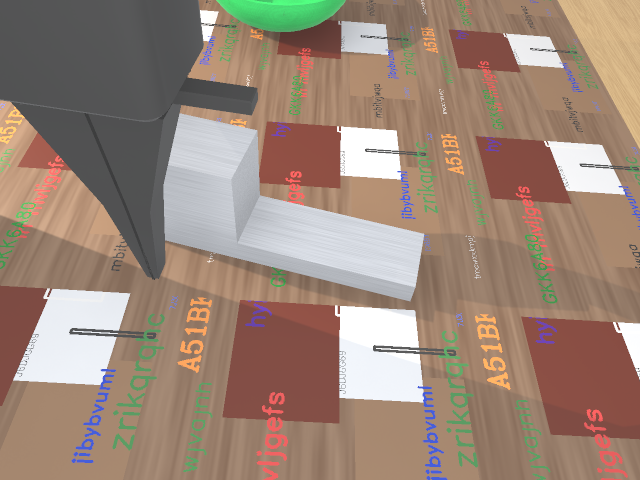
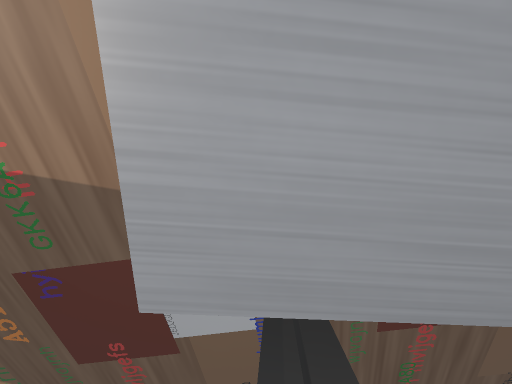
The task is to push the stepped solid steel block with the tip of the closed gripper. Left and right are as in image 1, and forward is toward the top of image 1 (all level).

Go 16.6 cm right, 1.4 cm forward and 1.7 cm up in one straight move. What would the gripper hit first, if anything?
Nothing
